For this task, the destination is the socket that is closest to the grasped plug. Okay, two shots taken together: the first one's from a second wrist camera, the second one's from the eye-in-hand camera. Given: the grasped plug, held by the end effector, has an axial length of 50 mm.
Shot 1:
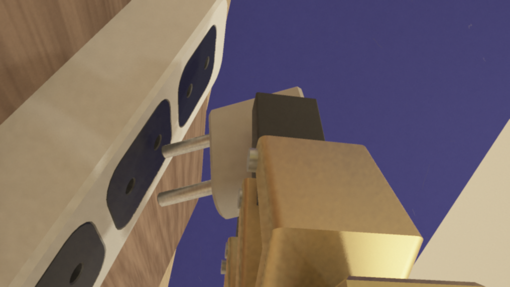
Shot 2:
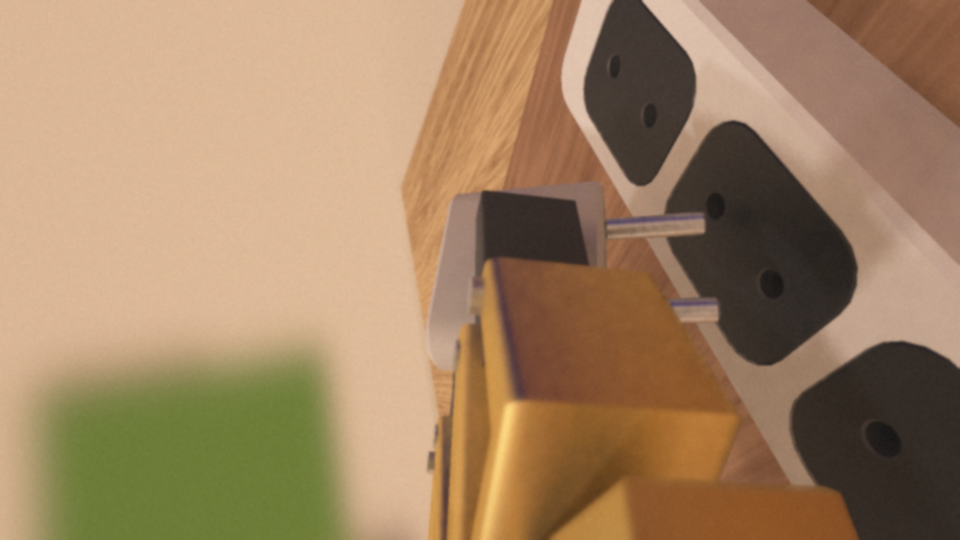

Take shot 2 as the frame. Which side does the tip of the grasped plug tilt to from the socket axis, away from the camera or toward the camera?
toward
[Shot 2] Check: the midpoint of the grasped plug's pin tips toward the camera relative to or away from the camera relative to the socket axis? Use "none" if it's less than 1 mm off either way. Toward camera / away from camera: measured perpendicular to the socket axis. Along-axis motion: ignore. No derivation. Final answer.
none
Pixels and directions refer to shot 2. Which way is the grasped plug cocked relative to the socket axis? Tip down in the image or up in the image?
down
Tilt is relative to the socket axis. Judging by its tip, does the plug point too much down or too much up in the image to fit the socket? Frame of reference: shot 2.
down
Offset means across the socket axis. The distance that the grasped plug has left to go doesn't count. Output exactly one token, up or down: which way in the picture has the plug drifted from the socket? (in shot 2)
down
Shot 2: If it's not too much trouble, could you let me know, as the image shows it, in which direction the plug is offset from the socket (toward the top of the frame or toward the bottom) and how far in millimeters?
Toward the bottom of the frame, 3 mm
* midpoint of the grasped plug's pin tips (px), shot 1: [161, 174]
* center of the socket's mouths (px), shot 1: [144, 163]
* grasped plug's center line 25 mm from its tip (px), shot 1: [235, 155]
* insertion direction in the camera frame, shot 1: [-0.95, -0.31, 0.05]
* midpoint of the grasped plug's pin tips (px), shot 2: [712, 263]
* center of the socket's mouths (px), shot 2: [740, 243]
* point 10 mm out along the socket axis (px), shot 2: [695, 249]
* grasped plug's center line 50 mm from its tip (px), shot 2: [449, 276]
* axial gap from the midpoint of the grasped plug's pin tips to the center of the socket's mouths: 7 mm
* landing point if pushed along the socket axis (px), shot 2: [744, 258]
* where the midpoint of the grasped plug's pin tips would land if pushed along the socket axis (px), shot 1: [140, 167]
